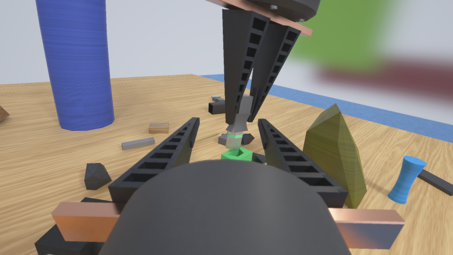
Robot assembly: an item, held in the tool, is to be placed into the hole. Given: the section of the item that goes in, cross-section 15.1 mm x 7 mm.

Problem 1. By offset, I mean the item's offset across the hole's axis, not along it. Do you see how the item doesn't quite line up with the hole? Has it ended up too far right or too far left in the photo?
It's ended up too far left.

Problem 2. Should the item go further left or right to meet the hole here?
right

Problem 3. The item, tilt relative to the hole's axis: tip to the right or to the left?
Left

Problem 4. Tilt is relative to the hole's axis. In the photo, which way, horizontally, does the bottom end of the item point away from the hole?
Left

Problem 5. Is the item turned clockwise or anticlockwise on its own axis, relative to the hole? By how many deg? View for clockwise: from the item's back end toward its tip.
Unclear from this view: somewhere between 19.0 degrees clockwise and 10.0 degrees anticlockwise. A closer look or another angle would help.

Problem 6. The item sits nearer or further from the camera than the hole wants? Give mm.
Further, 3 mm.
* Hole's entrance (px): (237, 153)
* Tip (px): (233, 148)
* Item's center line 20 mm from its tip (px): (237, 127)
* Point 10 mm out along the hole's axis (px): (238, 143)
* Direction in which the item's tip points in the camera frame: [-0.16, 0.95, 0.28]
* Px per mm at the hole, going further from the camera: 0.5
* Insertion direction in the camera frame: [-0.08, 0.92, 0.37]
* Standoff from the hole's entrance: 3 mm
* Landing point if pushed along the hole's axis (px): (233, 151)
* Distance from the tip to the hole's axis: 5 mm
